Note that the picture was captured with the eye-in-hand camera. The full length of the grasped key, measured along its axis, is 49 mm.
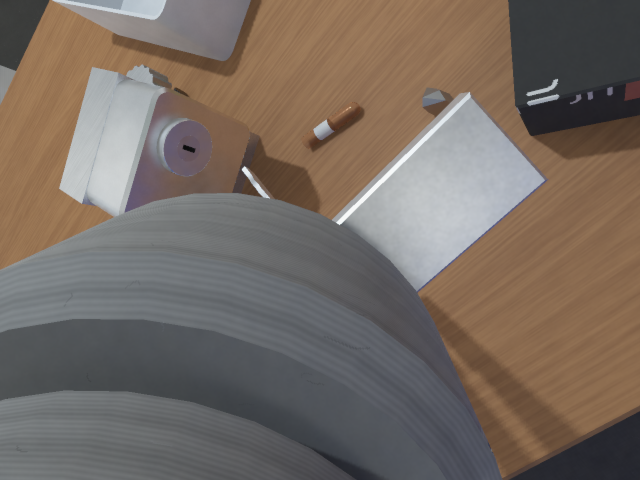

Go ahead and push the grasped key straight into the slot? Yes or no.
No. Tilt the grasped key's tail end 27 deg up in the image and 10 deg closer to the camera, pivoting on its tip. Turn it 5 deg counterclockwise, as seen from its tail end. Then slide it straight in.
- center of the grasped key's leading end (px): (244, 168)
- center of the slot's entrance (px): (189, 148)
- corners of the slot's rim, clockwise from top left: (183, 144), (195, 148), (194, 153), (182, 149)
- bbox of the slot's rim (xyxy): [182, 144, 195, 153]
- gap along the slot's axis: 42.0 mm
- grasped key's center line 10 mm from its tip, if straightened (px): (260, 174)
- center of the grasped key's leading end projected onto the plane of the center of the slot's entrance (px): (189, 148)
